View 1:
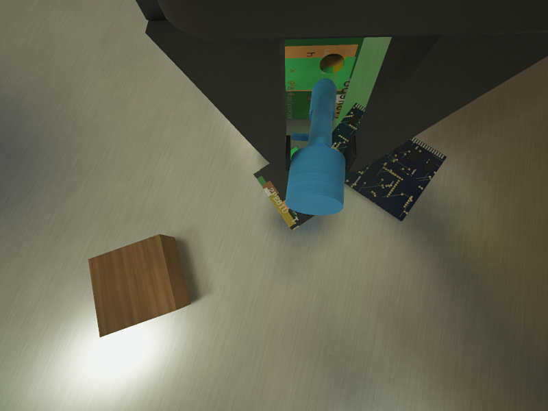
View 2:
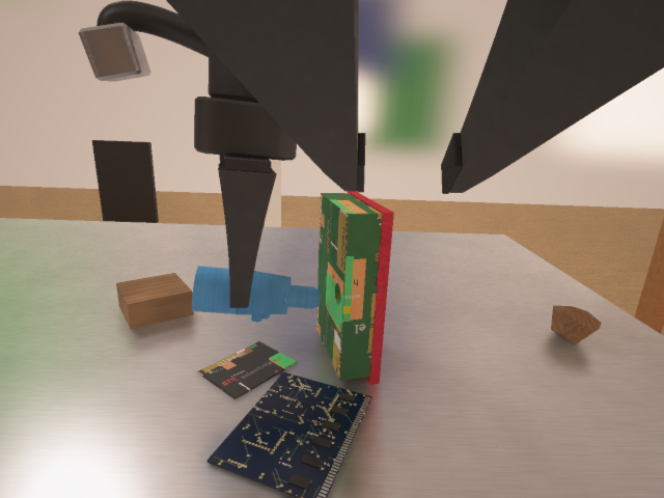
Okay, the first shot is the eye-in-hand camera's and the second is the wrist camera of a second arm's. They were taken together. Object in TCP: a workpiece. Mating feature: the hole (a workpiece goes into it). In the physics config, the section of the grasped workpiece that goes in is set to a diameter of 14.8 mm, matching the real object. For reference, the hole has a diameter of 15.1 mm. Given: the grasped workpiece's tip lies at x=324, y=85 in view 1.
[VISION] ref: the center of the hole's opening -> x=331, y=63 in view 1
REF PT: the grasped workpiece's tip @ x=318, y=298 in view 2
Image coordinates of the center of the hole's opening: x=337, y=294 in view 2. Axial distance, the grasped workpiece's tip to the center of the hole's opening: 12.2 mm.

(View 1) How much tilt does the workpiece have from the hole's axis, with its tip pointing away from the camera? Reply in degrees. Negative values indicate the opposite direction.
8
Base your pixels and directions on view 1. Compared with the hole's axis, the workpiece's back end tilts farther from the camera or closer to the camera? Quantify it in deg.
8 degrees closer
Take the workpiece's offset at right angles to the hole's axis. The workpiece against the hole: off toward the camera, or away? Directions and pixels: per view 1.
away
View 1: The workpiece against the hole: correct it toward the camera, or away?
toward the camera
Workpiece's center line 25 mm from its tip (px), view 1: x=321, y=118
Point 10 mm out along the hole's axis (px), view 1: x=332, y=77
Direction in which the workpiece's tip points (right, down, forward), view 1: [0.14, -0.93, 0.34]
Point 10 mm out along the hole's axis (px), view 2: x=323, y=295
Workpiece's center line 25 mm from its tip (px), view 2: x=281, y=295
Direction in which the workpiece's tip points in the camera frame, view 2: [0.97, 0.10, 0.20]
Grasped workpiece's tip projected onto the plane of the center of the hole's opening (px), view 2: x=336, y=297
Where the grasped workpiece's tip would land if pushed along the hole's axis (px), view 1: x=324, y=68
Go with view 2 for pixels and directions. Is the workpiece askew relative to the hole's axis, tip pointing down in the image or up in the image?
Down
